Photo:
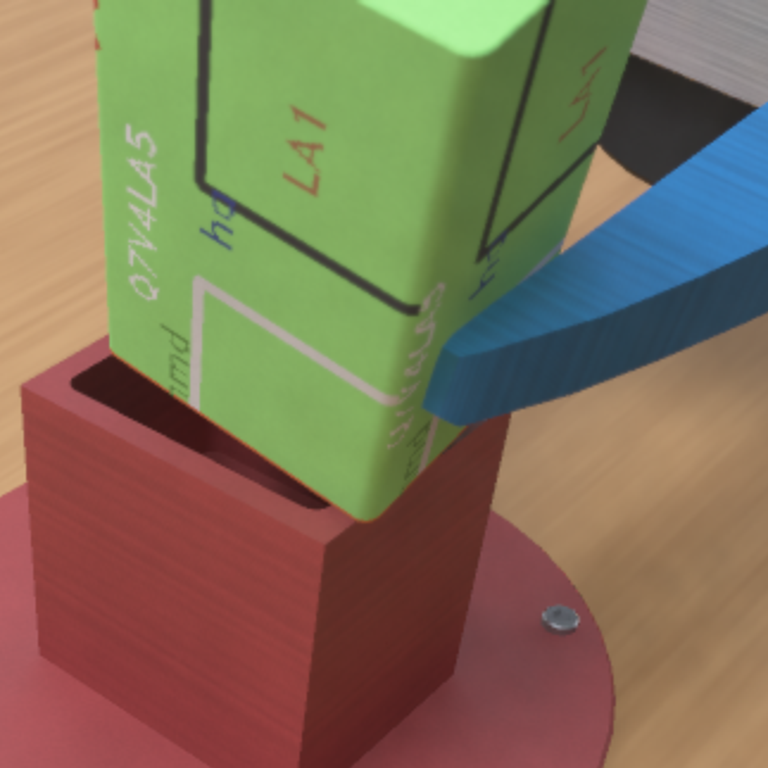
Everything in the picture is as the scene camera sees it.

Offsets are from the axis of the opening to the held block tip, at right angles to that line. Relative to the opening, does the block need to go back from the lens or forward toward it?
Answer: Back from the lens, 5 mm.

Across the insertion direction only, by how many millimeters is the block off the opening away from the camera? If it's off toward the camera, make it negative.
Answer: -5 mm

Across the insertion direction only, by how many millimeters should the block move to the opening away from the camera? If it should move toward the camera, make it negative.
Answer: +5 mm

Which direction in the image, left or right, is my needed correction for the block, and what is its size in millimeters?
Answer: Left, 7 mm

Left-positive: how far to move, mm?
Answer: 7 mm

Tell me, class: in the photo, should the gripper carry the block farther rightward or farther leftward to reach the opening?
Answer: It should carry it farther leftward.

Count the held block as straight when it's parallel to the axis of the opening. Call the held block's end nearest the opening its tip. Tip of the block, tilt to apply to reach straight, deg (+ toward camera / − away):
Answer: 18°

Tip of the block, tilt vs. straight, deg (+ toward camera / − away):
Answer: -18°

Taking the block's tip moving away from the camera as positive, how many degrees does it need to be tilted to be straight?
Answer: -18°
